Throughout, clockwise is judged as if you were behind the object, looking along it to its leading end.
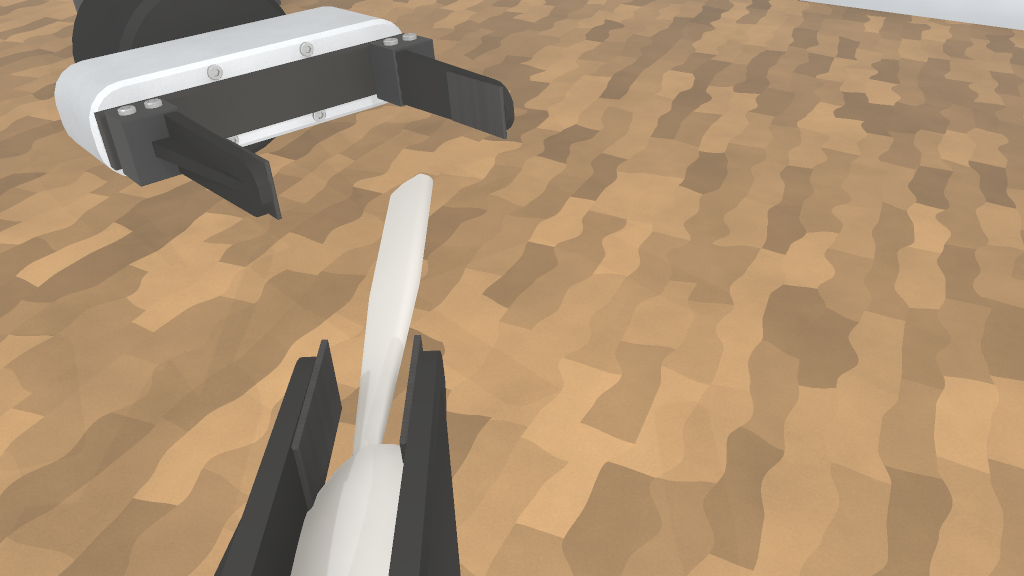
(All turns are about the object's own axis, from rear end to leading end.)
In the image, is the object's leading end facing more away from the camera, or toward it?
Away

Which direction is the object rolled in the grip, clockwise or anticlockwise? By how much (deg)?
30.2 degrees anticlockwise
